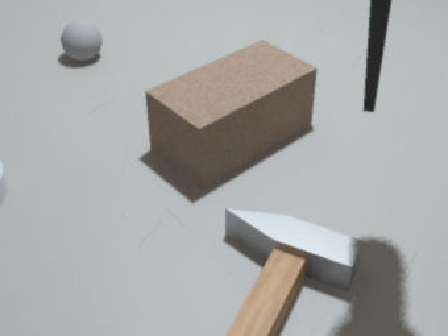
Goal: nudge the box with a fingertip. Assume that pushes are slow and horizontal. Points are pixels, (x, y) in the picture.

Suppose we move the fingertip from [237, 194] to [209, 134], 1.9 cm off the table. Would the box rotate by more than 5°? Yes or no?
Yes

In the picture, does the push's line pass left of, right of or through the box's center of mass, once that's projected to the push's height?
Left of it

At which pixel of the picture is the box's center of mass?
[234, 108]

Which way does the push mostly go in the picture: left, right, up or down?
up
